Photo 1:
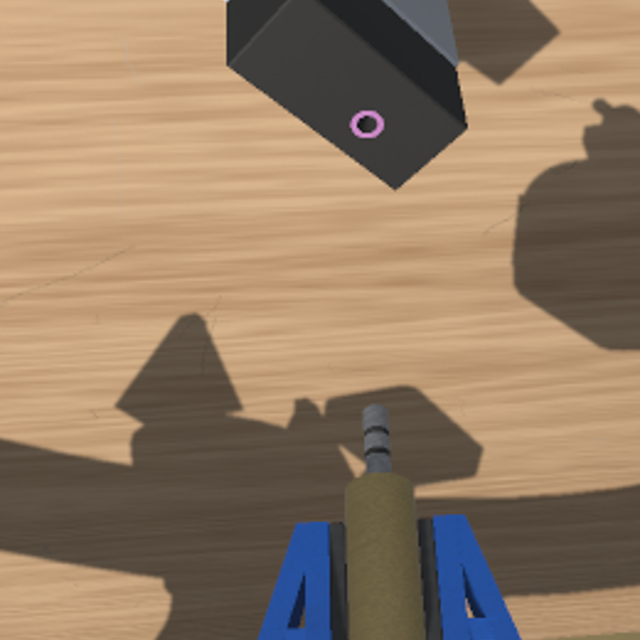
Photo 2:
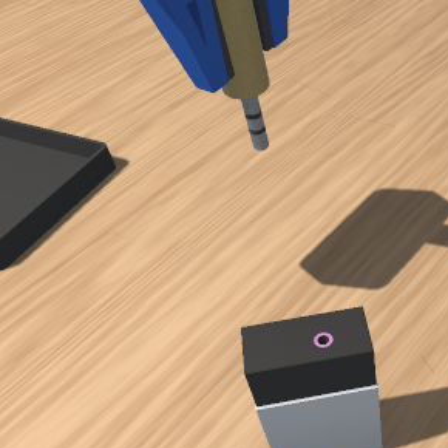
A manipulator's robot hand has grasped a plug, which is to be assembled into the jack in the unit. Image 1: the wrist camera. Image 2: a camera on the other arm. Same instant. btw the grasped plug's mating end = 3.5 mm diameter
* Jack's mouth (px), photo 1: (367, 124)
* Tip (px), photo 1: (375, 409)
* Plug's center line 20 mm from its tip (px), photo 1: (381, 530)
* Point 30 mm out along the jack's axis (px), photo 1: (380, 242)
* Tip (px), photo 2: (261, 147)
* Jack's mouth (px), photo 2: (323, 340)
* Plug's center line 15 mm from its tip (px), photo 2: (245, 81)
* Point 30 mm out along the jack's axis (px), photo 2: (311, 270)
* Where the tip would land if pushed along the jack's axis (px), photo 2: (304, 342)
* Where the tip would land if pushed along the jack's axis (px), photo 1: (344, 103)
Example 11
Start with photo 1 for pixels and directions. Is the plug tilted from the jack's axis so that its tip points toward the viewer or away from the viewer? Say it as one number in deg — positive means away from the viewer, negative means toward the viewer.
0
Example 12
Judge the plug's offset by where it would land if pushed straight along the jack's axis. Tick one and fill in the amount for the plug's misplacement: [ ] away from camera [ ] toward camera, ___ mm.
Toward camera, 4.7 mm
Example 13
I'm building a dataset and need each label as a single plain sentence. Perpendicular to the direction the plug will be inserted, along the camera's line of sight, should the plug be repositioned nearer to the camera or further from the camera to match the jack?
It should be repositioned further from the camera.
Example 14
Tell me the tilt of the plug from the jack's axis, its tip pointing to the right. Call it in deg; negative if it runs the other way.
+2
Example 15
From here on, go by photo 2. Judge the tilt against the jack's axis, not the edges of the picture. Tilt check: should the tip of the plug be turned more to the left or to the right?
left
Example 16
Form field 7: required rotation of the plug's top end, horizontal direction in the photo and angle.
Right, 2°
